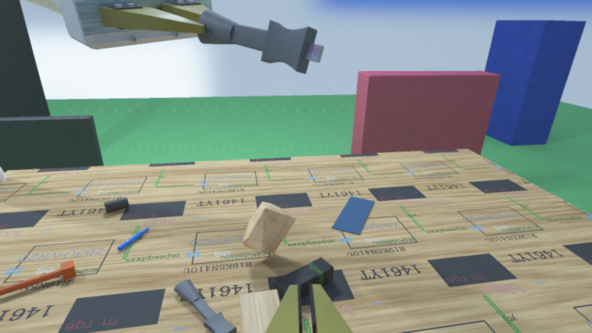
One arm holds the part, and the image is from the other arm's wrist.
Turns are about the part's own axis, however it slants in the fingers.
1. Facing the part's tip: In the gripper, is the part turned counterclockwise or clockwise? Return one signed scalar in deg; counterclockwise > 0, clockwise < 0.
-20
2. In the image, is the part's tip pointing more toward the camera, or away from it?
toward
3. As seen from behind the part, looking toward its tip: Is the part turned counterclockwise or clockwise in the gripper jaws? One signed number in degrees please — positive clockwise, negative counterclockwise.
-20
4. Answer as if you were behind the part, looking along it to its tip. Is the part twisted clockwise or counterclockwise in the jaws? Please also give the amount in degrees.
counterclockwise, 20 degrees
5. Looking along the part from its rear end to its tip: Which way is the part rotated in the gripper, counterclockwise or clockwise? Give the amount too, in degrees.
counterclockwise, 20 degrees
